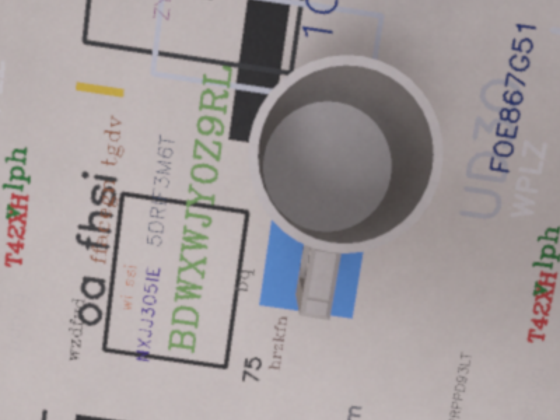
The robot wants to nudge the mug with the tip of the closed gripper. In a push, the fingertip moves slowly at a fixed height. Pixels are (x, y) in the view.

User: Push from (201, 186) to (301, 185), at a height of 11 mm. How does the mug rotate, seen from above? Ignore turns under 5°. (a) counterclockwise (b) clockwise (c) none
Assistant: c
